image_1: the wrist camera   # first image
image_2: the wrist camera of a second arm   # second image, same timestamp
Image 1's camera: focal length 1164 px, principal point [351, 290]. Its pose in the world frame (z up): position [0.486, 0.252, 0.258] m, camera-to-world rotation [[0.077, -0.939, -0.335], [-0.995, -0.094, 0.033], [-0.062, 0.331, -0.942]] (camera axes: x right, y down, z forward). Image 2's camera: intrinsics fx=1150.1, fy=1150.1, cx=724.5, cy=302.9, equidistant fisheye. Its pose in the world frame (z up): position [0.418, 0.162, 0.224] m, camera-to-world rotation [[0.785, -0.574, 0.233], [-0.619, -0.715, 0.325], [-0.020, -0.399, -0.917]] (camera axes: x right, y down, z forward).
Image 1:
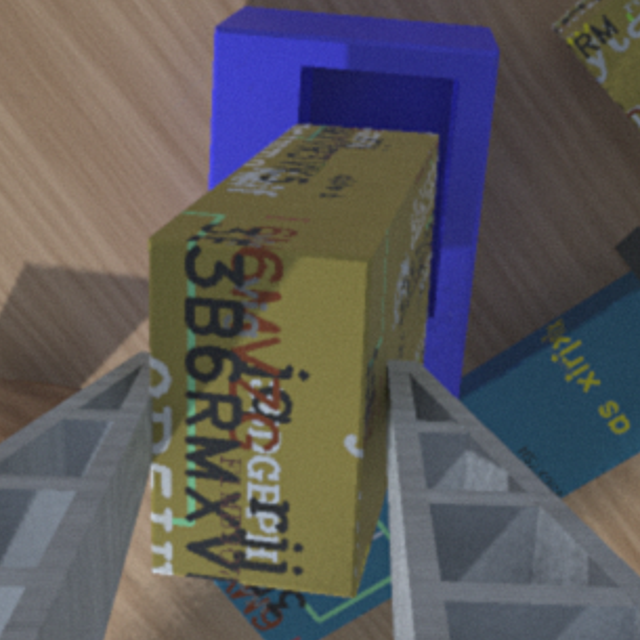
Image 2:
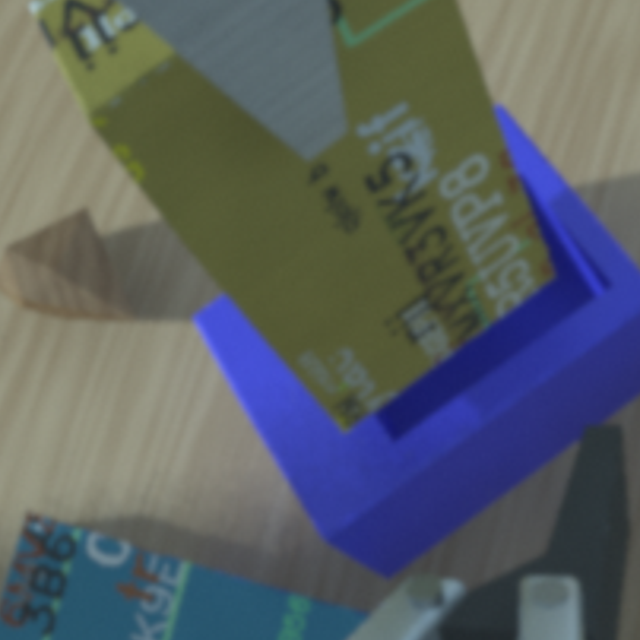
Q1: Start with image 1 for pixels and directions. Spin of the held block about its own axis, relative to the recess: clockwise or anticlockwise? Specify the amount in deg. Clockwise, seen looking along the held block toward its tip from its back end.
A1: 2° anticlockwise
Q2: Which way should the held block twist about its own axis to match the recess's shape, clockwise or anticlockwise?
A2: clockwise
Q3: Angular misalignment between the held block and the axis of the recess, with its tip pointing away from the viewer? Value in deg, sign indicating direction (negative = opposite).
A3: 1
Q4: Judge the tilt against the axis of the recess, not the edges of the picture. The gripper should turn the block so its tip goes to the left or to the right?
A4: So the tip goes to the left.
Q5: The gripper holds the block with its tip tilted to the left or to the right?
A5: The tip is tilted to the right.
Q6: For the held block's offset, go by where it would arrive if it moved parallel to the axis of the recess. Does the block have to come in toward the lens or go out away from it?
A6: in
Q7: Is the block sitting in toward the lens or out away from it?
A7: out
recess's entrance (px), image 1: [369, 195]
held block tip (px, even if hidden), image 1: [361, 245]
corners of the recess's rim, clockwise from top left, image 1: [301, 65], [460, 79], [434, 318], [286, 303]
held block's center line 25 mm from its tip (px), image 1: [339, 283]
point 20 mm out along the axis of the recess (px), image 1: [364, 224]
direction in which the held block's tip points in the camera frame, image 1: [0.16, -0.29, 0.94]
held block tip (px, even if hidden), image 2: [410, 304]
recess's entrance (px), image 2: [458, 302]
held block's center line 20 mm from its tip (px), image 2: [374, 242]
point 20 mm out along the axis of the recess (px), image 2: [431, 253]
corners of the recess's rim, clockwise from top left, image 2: [312, 318], [521, 172], [613, 285], [393, 443]
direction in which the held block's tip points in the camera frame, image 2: [0.06, 0.49, 0.87]
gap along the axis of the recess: 9 mm
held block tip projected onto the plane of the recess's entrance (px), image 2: [423, 323]
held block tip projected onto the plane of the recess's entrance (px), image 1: [364, 232]
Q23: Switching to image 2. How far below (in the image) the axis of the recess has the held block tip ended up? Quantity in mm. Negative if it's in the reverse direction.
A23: 4
